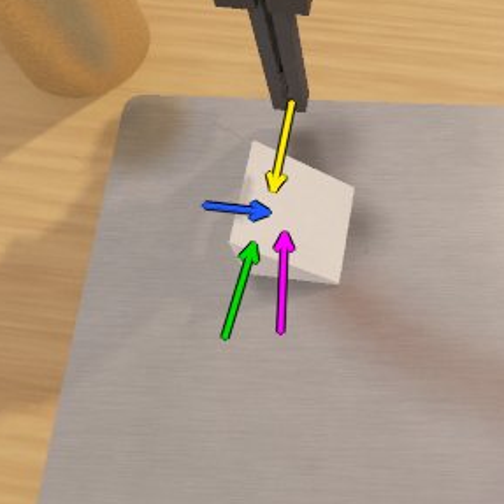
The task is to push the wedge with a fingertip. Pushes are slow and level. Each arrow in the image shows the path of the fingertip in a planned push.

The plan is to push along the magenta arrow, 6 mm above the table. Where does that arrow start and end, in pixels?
From (280, 331) to (284, 234)

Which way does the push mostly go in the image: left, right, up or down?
up

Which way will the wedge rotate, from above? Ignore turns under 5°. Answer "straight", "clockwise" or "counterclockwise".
straight
